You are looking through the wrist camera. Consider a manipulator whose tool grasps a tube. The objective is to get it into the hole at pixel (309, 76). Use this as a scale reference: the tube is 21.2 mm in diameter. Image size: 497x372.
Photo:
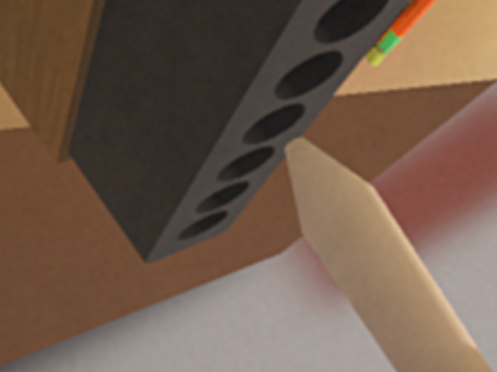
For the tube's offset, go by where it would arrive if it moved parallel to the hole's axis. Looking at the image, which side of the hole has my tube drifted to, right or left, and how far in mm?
Left, 12.8 mm
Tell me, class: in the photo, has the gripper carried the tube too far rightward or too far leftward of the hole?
It has carried it too far leftward.
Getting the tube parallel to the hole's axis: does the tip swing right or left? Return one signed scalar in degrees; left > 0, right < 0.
-1
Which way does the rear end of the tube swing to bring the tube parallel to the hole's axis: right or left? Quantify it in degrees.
1° left
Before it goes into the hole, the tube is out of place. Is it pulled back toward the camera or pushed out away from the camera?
Pulled back
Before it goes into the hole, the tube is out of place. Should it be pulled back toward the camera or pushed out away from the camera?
Pushed out
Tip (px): (294, 143)
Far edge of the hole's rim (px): (315, 88)
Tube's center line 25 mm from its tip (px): (351, 230)
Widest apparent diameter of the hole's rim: 80 px
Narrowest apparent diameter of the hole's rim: 30 px
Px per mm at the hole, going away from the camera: 1.3
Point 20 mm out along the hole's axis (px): (348, 140)
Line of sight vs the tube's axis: 73°
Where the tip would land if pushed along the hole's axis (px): (249, 73)
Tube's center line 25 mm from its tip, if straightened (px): (349, 231)
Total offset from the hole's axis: 25.1 mm
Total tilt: 2°
